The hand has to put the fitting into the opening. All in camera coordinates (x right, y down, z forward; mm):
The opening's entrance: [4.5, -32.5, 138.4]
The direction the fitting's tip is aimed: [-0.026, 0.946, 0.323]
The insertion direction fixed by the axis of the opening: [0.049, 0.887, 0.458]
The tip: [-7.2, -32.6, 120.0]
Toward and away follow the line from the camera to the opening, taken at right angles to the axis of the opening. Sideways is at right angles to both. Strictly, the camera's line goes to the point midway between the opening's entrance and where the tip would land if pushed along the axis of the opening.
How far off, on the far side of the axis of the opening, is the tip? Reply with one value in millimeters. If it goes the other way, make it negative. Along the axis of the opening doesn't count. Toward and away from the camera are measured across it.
-16
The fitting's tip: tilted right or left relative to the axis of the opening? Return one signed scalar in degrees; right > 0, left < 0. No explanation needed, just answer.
-4
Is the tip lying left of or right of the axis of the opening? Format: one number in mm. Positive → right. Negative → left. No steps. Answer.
-12
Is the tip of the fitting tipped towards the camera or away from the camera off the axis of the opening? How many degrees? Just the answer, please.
8° towards
